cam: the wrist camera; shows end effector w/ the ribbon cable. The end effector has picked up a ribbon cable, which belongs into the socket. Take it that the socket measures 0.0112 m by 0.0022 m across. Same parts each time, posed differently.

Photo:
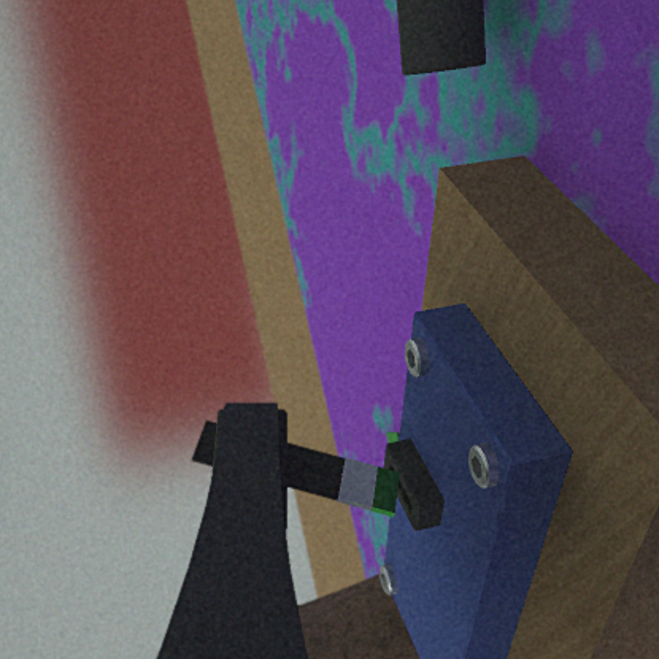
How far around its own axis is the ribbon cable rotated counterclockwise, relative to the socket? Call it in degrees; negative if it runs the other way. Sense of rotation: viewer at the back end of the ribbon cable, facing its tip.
0
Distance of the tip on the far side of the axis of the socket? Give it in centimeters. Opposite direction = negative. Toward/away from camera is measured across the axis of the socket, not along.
-0.74
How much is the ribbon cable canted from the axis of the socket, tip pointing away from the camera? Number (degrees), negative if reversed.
-8
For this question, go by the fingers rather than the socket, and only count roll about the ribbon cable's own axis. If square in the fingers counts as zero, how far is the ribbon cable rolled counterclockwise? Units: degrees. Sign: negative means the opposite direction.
3
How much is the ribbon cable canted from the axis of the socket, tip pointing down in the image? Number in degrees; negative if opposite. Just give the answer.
28
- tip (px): [396, 494]
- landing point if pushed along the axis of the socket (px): [413, 490]
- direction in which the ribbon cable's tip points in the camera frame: [0.96, 0.26, 0.01]

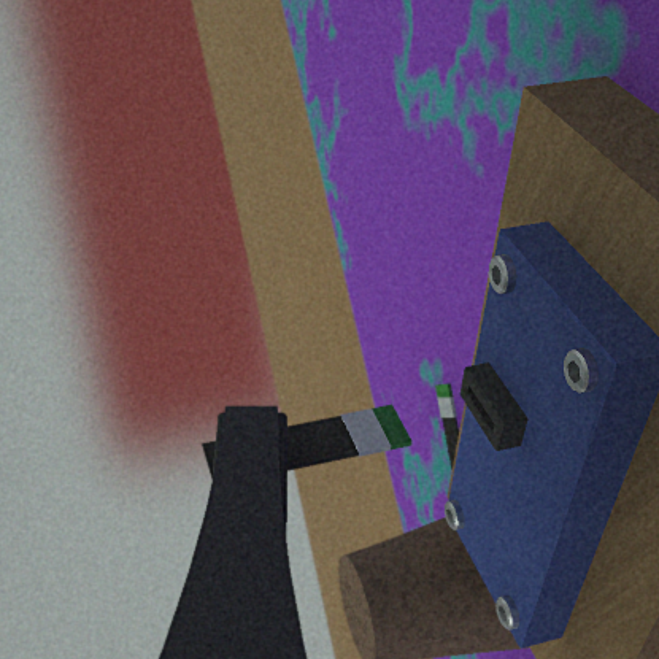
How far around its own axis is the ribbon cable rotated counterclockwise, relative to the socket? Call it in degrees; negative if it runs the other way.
0
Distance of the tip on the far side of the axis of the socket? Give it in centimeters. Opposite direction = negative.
0.00
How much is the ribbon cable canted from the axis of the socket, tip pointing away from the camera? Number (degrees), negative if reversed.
0
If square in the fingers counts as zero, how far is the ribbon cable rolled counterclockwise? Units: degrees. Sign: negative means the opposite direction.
0
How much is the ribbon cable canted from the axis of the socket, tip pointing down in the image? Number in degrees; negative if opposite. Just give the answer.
0
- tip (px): [401, 424]
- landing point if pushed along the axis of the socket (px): [479, 408]
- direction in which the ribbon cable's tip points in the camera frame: [0.96, -0.19, 0.20]

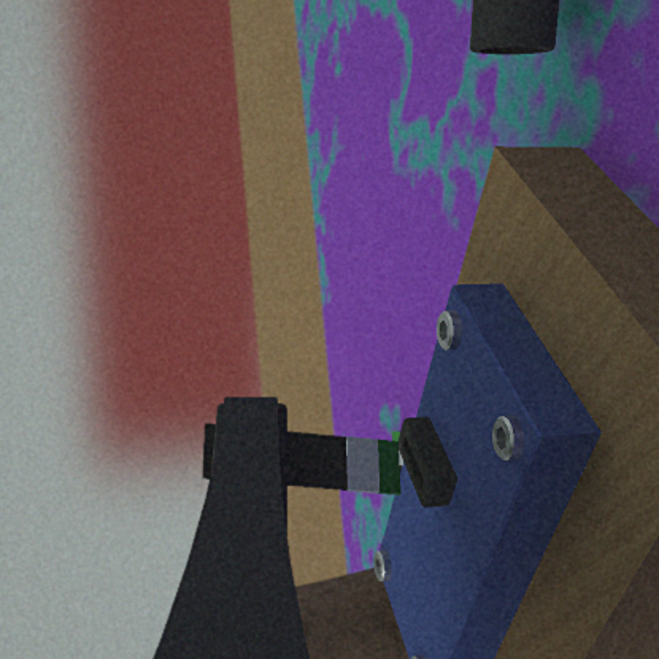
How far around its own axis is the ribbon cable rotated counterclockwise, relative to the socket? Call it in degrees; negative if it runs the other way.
-26
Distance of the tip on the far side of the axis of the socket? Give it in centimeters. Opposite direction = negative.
0.12
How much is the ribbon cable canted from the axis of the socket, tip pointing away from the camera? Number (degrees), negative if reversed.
2
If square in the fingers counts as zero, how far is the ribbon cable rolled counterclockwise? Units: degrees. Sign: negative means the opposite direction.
-25
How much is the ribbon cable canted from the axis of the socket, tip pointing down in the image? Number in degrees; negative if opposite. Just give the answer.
9
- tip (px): [398, 468]
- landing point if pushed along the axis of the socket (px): [410, 467]
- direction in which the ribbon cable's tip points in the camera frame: [0.97, 0.10, 0.23]

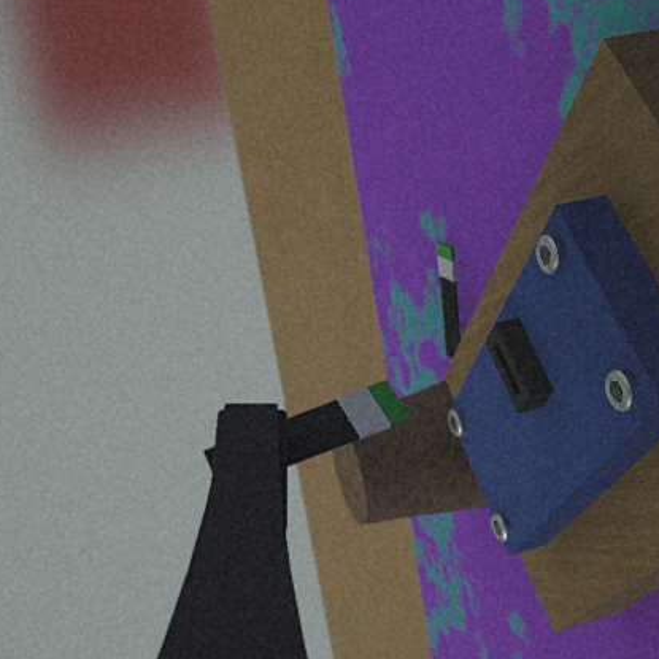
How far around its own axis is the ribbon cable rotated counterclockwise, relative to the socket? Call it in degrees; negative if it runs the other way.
19
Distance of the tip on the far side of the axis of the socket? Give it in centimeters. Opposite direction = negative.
-0.19
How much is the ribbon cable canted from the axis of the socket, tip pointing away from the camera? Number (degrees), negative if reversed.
-2
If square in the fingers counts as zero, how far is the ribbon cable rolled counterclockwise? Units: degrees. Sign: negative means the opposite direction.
-1
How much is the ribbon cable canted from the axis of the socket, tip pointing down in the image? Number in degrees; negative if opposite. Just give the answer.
-7
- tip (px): [398, 399]
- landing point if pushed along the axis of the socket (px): [510, 371]
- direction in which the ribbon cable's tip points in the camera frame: [0.92, -0.35, 0.16]

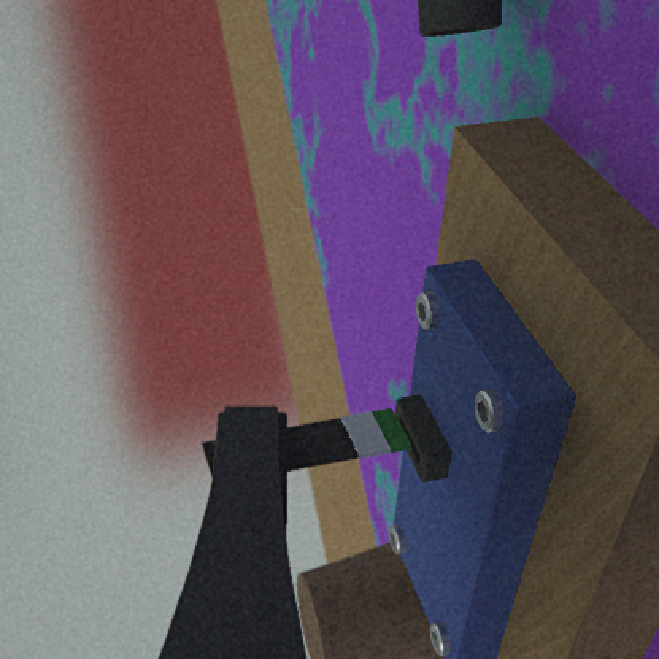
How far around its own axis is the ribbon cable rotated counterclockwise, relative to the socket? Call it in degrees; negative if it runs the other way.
0
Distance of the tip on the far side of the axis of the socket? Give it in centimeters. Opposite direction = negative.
-0.52
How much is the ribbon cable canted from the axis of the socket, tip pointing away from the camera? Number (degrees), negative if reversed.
3
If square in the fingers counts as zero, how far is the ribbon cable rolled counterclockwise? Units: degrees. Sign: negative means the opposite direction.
0
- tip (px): [401, 427]
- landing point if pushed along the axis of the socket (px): [414, 425]
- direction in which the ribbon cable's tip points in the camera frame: [0.96, -0.17, 0.23]

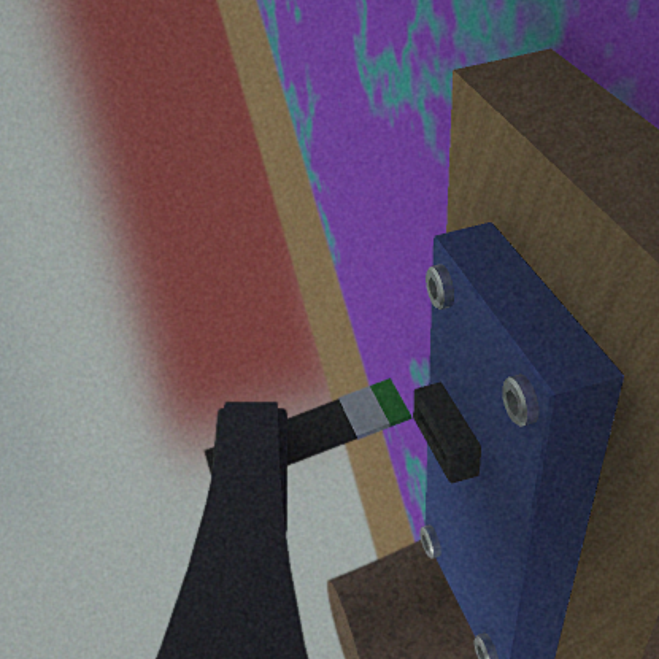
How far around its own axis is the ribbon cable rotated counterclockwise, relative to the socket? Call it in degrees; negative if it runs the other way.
0
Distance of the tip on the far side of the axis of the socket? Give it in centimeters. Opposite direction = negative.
0.91
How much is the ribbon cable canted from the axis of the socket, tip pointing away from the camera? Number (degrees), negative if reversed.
-6
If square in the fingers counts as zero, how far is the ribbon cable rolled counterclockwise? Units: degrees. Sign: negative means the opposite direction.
0
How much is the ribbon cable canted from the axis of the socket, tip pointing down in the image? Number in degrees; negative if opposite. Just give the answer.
-6
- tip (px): [400, 397]
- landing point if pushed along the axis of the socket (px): [404, 396]
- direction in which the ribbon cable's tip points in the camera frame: [0.93, -0.36, 0.03]

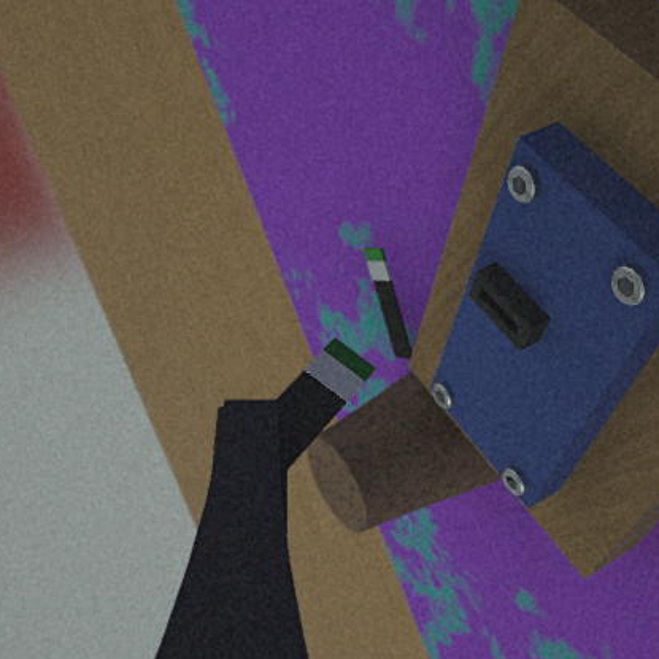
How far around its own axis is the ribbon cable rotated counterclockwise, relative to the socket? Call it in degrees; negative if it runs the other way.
-9
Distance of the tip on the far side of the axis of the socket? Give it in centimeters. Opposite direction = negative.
0.94
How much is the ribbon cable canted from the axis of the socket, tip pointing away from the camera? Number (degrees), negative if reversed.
11
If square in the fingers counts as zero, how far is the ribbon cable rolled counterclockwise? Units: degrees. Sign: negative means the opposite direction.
-20
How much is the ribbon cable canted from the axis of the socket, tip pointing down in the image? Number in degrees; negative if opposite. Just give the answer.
-19
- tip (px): [354, 353]
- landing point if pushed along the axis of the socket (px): [463, 303]
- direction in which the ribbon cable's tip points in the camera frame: [0.59, -0.64, 0.49]

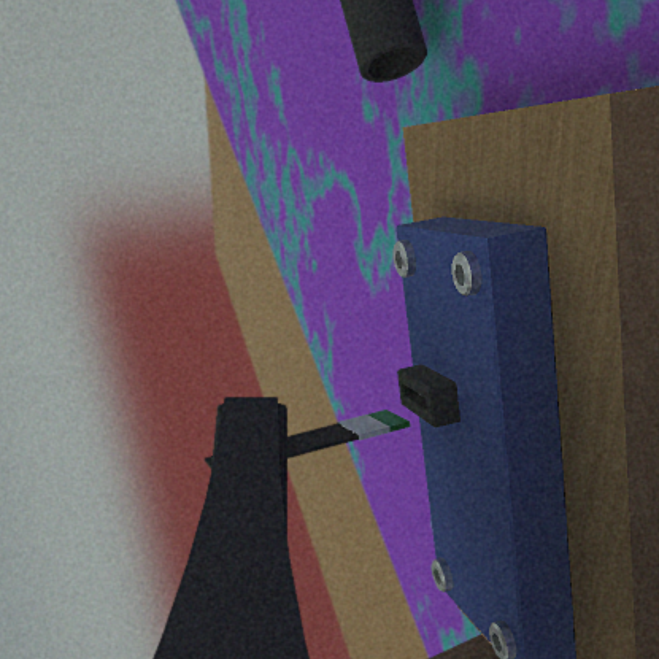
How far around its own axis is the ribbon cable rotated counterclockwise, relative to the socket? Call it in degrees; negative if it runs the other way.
1
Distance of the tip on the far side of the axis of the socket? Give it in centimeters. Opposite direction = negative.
0.33
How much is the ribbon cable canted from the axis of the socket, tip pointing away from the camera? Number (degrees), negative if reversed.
5
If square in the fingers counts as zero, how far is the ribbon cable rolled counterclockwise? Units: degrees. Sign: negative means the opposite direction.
29
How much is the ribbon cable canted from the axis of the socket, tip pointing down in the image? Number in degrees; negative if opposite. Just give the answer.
-2
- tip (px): [398, 417]
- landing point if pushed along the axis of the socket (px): [412, 414]
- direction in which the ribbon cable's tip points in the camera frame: [0.93, -0.23, 0.27]
